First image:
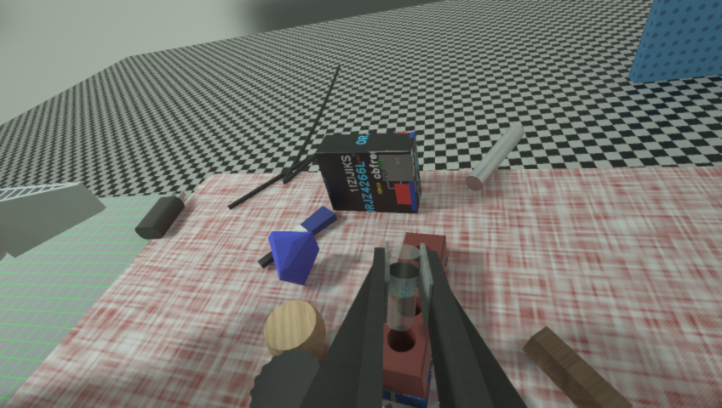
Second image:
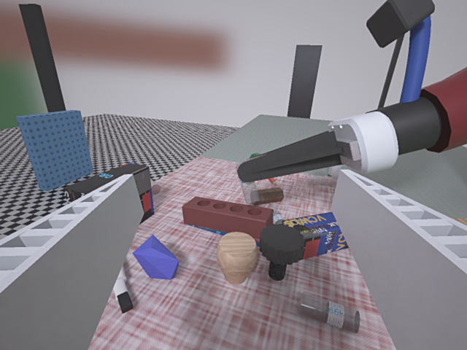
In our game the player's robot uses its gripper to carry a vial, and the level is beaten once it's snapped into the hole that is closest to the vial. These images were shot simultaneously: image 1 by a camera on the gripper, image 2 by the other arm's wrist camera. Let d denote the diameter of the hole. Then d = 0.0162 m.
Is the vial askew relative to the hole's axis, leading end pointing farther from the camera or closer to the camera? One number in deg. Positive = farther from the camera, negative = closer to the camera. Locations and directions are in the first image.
-15
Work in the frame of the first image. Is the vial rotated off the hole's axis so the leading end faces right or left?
left
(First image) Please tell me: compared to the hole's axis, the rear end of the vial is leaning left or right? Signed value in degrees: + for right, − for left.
11
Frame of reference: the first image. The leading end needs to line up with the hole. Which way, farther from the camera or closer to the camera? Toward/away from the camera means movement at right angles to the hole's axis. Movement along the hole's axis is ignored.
closer
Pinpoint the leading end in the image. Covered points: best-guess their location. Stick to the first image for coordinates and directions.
(399, 321)
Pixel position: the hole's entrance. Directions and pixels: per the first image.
(401, 338)
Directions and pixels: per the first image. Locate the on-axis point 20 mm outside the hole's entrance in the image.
(398, 316)
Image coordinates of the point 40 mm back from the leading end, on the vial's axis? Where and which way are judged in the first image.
(404, 255)
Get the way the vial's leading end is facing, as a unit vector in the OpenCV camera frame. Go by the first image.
[-0.03, 0.94, 0.35]
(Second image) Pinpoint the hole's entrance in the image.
(254, 211)
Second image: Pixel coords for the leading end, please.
(252, 201)
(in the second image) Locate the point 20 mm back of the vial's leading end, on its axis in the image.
(247, 184)
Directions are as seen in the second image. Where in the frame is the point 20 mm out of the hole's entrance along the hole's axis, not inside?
(254, 195)
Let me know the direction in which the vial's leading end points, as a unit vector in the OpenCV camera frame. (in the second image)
[0.29, 0.94, 0.16]
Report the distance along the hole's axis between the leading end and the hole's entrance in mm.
13.0 mm
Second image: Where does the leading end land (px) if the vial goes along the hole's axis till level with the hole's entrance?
(253, 211)
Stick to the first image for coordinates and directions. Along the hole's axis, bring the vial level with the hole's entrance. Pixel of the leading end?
(401, 335)
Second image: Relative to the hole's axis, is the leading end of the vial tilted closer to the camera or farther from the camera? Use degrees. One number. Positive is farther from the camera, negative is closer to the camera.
-11
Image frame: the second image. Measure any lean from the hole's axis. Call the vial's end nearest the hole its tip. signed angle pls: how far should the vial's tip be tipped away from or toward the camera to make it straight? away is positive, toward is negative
+11°
